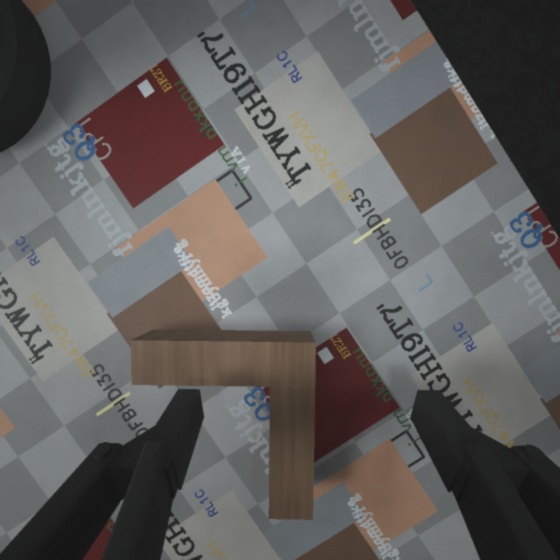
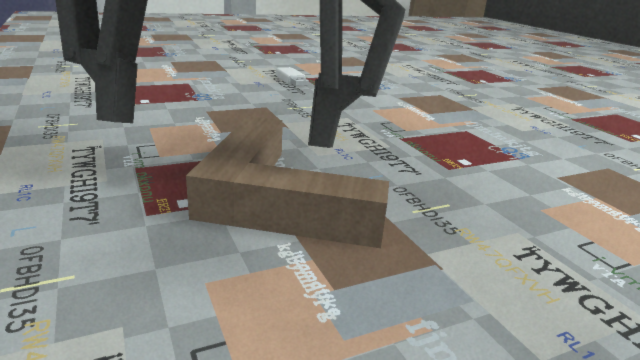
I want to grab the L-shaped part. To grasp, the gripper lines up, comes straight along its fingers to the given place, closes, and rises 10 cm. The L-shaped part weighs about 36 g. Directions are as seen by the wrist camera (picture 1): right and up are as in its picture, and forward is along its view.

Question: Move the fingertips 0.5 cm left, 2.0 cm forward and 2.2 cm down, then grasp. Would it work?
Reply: Yes.

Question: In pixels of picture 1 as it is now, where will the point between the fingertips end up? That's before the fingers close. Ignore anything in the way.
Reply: [292, 429]
